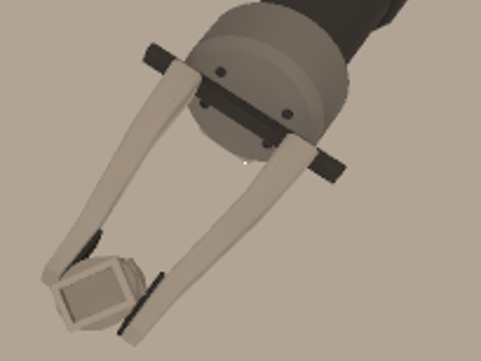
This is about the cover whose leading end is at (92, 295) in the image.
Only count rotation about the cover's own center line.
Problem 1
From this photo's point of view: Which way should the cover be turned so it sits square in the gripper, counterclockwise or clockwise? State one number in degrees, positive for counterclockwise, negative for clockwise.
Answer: 32
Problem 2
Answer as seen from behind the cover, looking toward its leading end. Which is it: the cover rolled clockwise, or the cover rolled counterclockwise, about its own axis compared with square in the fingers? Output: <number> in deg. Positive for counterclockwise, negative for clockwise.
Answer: 32
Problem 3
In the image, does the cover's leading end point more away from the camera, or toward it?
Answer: Toward
